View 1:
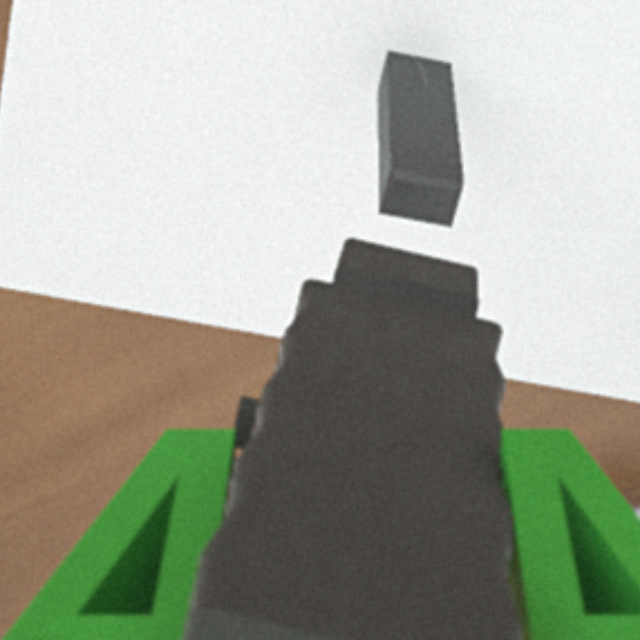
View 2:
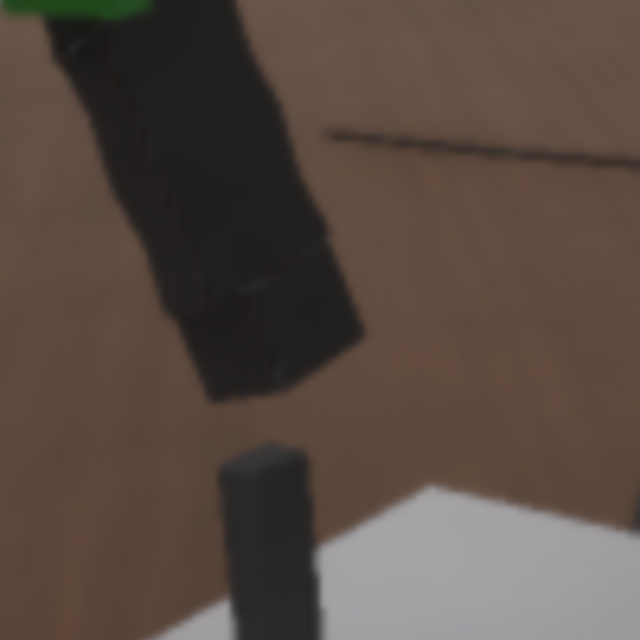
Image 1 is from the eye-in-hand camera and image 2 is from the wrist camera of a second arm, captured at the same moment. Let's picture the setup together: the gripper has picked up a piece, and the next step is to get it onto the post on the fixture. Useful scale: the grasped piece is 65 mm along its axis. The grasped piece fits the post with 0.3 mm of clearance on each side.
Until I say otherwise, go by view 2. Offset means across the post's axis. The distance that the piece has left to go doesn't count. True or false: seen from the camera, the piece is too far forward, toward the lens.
True
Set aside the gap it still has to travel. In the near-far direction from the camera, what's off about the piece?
It's too near the camera.
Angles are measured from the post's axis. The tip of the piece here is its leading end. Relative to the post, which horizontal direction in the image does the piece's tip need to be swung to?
Left
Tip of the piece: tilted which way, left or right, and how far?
16.9° to the right
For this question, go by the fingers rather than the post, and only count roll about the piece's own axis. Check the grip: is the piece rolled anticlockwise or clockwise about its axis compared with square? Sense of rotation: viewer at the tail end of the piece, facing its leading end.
clockwise
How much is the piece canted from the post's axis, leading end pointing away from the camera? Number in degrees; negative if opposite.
-5.7
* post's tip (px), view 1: [421, 202]
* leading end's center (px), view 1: [399, 304]
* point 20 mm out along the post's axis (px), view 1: [429, 327]
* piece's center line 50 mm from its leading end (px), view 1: [361, 563]
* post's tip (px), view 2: [262, 455]
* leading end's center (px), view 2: [289, 370]
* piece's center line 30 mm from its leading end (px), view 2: [160, 57]
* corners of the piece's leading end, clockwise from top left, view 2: [206, 405], [291, 348], [371, 335], [286, 393]
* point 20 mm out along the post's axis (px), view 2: [243, 249]
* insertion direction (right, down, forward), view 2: [0.08, 0.93, 0.36]
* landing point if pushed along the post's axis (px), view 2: [298, 469]
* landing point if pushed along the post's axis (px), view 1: [398, 246]
